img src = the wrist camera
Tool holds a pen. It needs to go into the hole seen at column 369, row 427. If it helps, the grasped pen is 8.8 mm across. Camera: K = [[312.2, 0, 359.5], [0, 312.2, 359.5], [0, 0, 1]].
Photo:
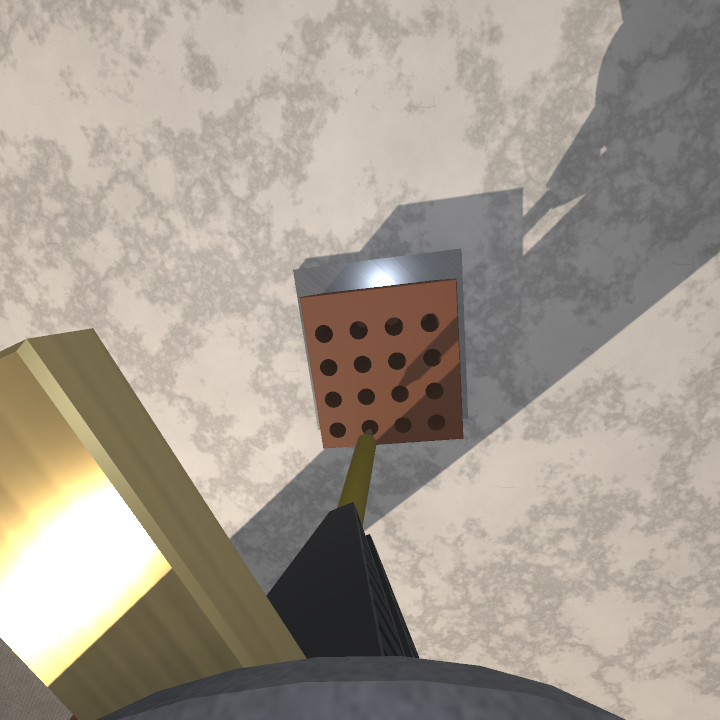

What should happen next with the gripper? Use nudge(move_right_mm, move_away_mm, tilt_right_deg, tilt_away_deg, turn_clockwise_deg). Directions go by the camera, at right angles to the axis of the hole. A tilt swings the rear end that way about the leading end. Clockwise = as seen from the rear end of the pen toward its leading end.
nudge(-0.1, 7.6, 4, 0, 0)
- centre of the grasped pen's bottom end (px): (370, 428)
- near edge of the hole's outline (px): (370, 419)
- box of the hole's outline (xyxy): [361, 419, 378, 435]
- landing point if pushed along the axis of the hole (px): (371, 414)
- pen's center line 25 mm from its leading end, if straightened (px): (367, 455)
